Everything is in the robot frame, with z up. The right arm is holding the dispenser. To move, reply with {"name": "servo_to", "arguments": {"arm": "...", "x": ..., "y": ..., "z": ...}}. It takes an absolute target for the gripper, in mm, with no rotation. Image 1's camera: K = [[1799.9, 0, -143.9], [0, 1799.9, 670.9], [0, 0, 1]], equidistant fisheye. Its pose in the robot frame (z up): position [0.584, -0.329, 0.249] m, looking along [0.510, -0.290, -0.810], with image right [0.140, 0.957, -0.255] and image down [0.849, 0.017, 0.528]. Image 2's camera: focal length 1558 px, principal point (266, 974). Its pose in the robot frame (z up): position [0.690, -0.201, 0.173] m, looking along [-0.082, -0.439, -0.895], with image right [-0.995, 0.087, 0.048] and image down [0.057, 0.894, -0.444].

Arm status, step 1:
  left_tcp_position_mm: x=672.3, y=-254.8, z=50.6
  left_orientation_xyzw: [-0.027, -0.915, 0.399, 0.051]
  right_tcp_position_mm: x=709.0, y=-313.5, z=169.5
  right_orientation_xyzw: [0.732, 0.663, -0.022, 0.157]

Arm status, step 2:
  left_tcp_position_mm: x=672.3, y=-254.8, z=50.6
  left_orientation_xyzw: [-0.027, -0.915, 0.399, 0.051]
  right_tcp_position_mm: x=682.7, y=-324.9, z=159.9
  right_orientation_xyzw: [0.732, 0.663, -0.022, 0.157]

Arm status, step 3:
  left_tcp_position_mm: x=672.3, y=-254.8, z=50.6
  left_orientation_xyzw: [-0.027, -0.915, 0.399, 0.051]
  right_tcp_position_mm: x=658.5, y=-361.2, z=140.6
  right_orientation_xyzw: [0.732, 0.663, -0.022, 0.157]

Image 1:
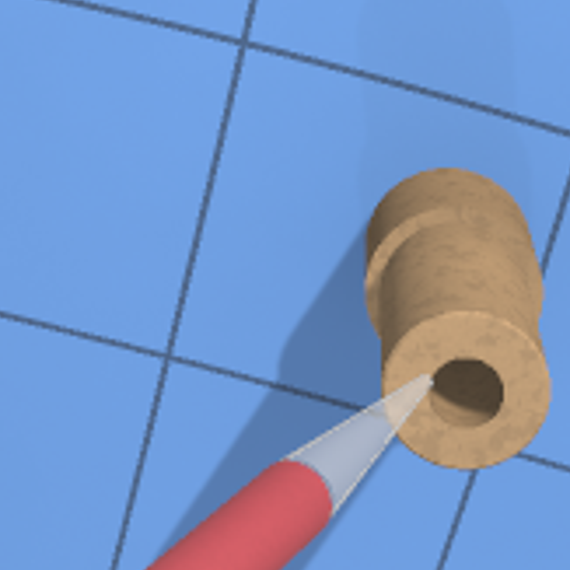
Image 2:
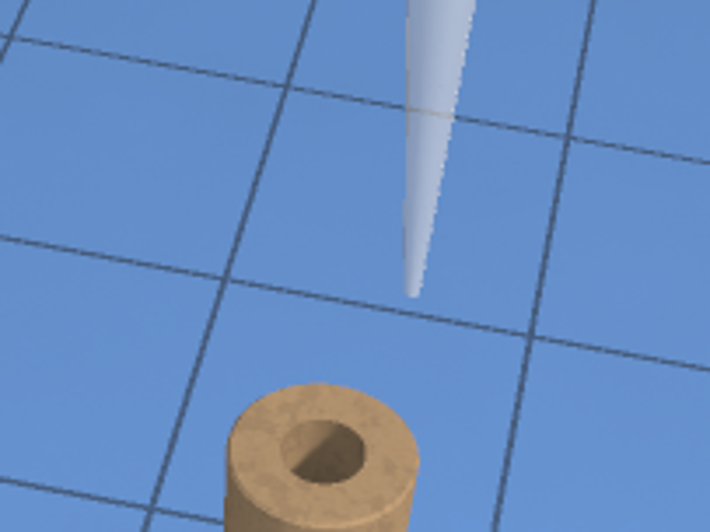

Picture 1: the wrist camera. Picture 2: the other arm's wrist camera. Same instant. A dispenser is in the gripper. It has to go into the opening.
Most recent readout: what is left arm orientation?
[-0.027, -0.915, 0.399, 0.051]
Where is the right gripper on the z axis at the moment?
140.6 mm
